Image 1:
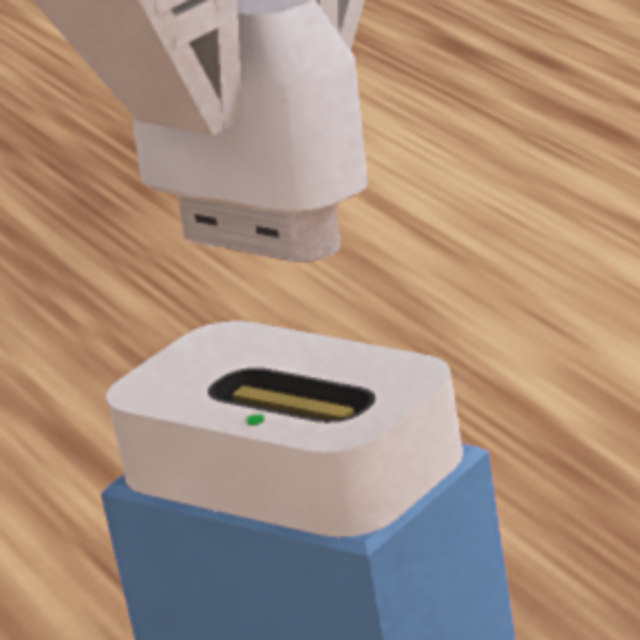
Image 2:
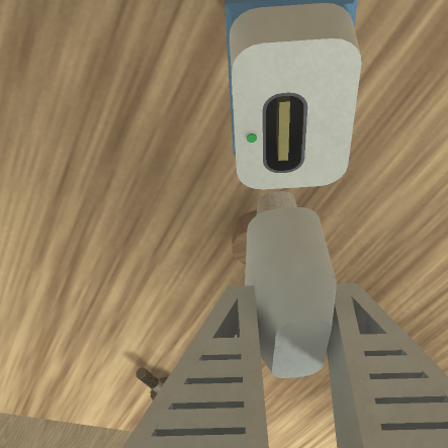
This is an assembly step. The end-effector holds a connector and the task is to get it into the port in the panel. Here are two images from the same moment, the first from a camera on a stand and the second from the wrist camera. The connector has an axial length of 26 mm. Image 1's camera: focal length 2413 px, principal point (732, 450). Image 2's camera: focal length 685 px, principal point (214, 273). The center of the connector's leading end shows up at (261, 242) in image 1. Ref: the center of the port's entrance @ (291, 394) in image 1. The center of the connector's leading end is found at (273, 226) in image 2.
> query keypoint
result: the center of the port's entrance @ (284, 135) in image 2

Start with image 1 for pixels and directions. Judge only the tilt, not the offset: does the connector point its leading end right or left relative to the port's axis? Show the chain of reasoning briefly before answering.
Leading end at (261, 242)
10 mm back along its center line: (249, 149)
If it were straight, that would be at (244, 152)
The difference has a component of 5.6 px right
At about 10.04 px/mm, that's 5.6 / 10.04 = 0.6 mm
Its back end leans asin(0.6 / 10) = 3° that way, so its leading end points left
Answer: left
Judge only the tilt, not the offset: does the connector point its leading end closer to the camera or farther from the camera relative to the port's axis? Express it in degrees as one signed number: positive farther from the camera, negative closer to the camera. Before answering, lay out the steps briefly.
Leading end at (261, 242)
10 mm back along its center line: (249, 149)
If it were straight, that would be at (244, 152)
The difference has a component of 2.5 px farther from the camera
At about 3.62 px/mm, that's 2.5 / 3.62 = 0.7 mm
Its back end leans asin(0.7 / 10) = 4° that way, so its leading end points closer to the camera
Answer: -4
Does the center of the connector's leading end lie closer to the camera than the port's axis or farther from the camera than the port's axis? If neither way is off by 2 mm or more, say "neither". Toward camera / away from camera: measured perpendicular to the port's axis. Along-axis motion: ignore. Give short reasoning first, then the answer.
Image 1: leading end at (261, 242), port at (291, 394)
Image 2: leading end at (273, 226), port at (284, 135)
Let g be the gap along the axis, d the offset away from image 1's camera, and s the offset to the right in image 1
s ≈ -0.1 mm
In image 1 it looks 15.9 mm out along the axis: 0.89 g + 0.45 d = 15.9
In image 2 it looks -3.8 mm across the axis (right is positive): 0.82 d + 0.57 s = -3.8
Solving: g = 20.2 mm, d = -4.6 mm
Answer: closer
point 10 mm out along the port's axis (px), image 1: (275, 312)
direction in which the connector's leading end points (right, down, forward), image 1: [0.04, 0.90, 0.42]
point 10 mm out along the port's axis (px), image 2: (288, 172)
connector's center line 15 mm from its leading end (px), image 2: (288, 295)
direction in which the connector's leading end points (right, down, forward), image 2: [-0.11, -0.80, 0.60]
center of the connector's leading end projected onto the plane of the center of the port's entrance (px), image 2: (265, 147)
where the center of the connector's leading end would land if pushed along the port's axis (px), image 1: (293, 414)
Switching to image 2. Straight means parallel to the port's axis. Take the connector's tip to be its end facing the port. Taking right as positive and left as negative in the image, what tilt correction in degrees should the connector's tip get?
5°
